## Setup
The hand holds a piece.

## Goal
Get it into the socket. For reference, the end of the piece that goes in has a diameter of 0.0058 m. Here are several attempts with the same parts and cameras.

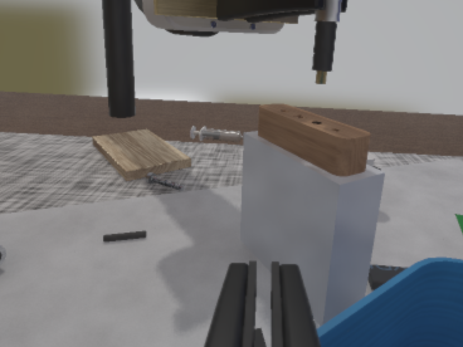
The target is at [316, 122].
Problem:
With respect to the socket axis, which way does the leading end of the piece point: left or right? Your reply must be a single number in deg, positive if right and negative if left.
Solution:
0
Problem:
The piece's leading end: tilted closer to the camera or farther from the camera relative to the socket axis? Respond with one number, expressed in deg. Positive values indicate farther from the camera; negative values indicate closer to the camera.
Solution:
0

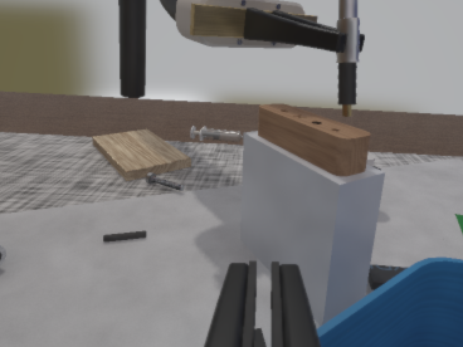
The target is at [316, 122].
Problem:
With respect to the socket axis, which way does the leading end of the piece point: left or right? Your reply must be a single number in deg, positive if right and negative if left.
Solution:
6
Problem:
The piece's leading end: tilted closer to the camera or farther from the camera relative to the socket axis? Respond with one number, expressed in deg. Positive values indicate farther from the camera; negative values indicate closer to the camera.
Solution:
-4

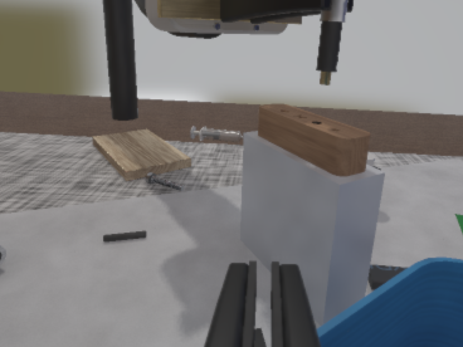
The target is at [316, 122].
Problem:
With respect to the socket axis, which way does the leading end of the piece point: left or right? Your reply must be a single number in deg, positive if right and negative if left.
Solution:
-1
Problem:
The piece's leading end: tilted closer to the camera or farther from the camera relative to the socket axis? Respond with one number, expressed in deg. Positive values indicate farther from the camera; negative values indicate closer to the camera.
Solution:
0

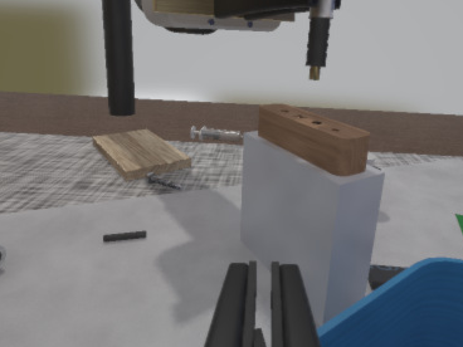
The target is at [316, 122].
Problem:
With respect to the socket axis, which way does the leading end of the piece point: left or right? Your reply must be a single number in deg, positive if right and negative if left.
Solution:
-1
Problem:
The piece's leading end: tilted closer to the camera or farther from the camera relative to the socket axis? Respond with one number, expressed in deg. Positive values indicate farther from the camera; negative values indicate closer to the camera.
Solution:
-5
